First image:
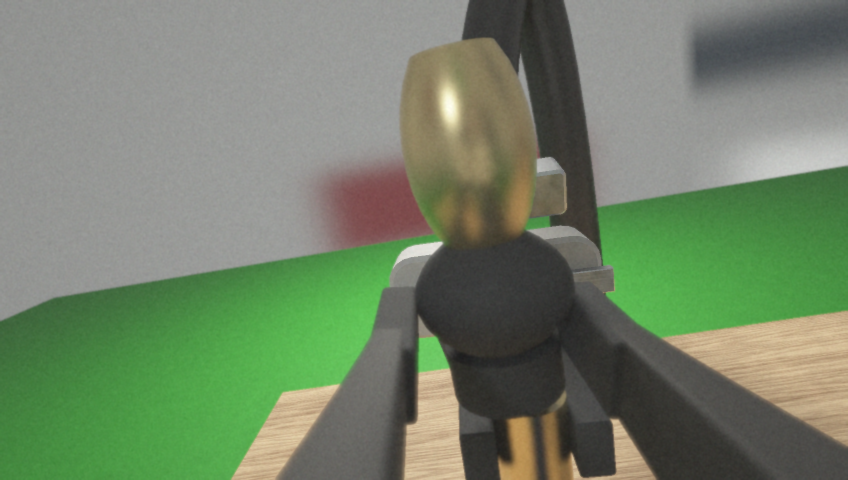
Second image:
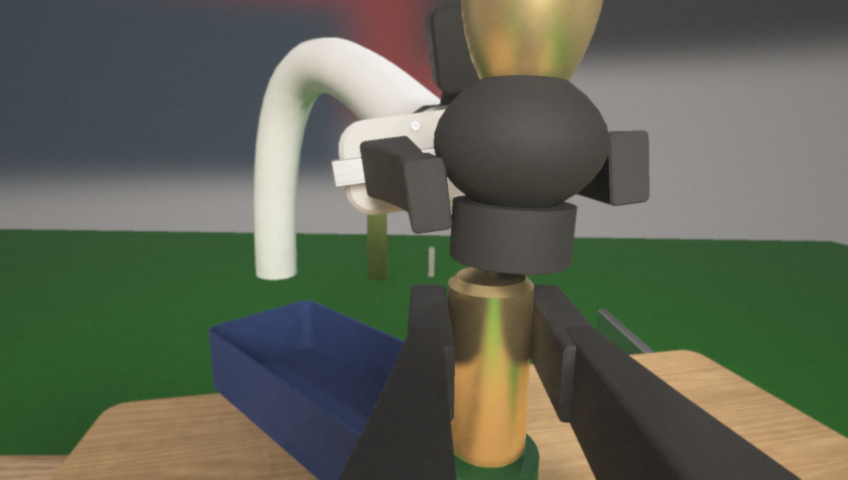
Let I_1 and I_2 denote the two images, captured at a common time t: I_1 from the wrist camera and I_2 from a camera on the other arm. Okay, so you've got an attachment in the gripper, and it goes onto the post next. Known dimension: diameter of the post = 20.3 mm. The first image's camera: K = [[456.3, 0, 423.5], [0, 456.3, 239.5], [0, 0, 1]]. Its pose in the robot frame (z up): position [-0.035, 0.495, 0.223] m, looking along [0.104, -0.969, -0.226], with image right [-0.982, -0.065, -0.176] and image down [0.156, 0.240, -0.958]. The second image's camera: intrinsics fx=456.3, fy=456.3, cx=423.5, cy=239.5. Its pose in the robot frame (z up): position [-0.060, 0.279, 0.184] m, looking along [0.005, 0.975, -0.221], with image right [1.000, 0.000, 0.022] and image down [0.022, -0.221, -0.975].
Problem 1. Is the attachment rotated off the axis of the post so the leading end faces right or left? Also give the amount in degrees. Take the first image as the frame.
2° right
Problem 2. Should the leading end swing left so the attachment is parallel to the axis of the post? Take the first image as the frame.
Yes
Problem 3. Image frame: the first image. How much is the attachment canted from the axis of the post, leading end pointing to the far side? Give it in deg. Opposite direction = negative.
1
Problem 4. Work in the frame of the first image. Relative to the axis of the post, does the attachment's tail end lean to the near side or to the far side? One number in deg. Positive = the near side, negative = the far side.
1
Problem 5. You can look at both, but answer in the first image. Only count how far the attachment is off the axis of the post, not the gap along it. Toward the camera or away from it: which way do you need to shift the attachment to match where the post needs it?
Away
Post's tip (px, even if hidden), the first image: (526, 387)
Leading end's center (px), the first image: (508, 385)
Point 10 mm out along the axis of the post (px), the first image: (522, 354)
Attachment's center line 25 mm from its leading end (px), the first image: (493, 297)
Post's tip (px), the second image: (490, 275)
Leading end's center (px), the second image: (508, 258)
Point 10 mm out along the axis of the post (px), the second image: (492, 234)
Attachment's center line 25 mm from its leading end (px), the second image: (517, 153)
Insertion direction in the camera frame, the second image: [0.00, 0.98, 0.22]
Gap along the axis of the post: 3.4 mm
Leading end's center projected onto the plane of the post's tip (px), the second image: (508, 271)
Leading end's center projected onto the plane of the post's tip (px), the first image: (510, 396)
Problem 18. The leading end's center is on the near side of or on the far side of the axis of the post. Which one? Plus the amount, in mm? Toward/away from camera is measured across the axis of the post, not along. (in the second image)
4.1 mm to the far side
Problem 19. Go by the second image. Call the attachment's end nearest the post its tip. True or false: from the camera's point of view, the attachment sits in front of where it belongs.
False
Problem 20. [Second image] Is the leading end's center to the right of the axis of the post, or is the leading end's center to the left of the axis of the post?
Right
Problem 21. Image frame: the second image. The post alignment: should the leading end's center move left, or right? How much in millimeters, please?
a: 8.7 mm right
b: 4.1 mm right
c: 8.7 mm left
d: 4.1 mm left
d
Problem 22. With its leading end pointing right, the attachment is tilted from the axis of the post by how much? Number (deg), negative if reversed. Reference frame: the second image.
-2
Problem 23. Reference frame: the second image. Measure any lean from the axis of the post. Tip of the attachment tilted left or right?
Left
